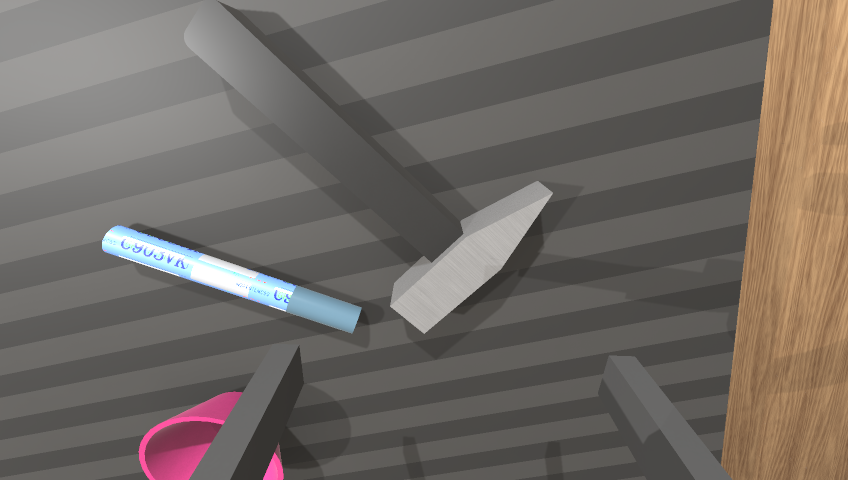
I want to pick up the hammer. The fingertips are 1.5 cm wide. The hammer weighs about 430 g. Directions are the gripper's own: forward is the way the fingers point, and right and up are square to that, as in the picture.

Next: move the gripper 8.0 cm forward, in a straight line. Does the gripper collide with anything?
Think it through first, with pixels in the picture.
Path of the gripper's tip: (452, 369) to (442, 257)
Height above the table: 10.1 cm to 2.2 cm
Nothing is in the way.
Answer: No.

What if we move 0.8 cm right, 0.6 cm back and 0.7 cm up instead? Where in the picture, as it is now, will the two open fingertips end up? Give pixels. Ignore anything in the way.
(321, 360) and (646, 371)

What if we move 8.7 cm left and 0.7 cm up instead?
(5, 334) and (317, 345)

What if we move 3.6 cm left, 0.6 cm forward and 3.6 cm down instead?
(215, 429) and (472, 438)

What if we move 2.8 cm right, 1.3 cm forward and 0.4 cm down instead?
(397, 348) and (664, 358)
